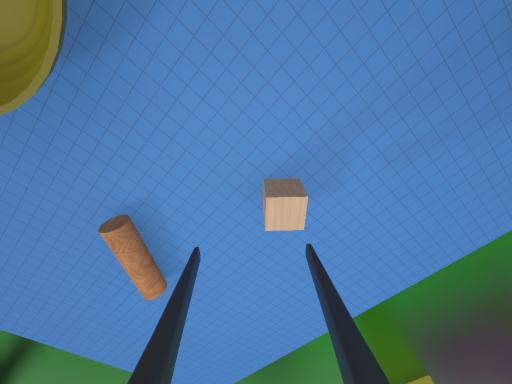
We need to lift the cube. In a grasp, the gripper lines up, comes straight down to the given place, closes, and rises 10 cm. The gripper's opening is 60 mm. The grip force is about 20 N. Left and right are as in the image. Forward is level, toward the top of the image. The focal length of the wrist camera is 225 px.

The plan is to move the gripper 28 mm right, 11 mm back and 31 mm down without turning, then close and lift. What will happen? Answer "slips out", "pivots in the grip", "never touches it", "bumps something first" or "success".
never touches it
